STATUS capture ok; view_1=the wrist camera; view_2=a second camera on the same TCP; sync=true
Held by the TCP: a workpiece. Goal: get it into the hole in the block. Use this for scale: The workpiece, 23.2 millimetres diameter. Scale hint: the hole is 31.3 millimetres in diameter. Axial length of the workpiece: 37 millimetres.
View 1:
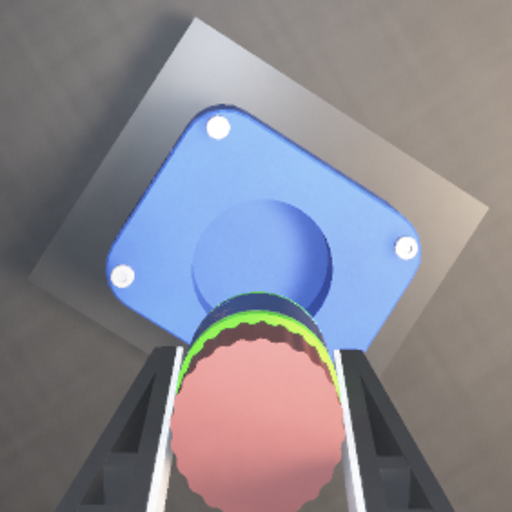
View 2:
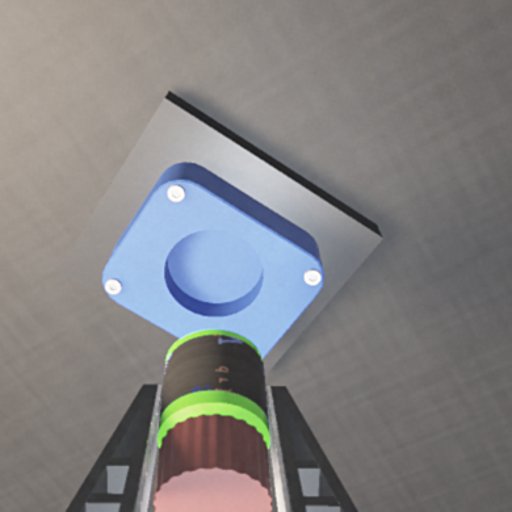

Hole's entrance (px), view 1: x=262, y=269
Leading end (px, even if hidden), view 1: x=258, y=360
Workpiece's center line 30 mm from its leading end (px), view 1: x=257, y=412
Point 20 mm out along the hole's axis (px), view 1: x=268, y=296
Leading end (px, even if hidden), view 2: x=214, y=359
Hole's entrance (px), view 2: x=213, y=274
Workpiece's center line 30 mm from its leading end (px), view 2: x=213, y=472
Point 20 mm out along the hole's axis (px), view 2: x=208, y=310
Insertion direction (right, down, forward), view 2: [0.06, -0.38, 0.92]
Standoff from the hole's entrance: 46 mm
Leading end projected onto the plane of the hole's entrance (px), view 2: x=223, y=266
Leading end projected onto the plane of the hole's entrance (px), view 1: x=247, y=283
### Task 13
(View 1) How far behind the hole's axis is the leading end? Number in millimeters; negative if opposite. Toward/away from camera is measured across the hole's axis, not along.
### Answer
2
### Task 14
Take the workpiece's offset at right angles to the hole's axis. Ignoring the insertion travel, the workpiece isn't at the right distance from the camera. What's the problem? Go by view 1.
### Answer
It's too far from the camera.
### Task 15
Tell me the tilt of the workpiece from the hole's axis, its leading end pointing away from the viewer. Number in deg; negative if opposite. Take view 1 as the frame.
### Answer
8.2
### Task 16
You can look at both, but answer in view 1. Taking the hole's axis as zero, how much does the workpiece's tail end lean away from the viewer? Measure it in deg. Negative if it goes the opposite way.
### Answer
-8.2
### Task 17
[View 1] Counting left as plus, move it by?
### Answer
-4 mm
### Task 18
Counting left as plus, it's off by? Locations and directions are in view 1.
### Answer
4 mm
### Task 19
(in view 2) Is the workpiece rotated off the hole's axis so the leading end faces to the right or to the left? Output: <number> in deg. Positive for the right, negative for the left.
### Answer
-3.7
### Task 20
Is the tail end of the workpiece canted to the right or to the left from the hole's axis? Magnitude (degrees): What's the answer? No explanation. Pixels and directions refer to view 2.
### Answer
Right, 3.7°
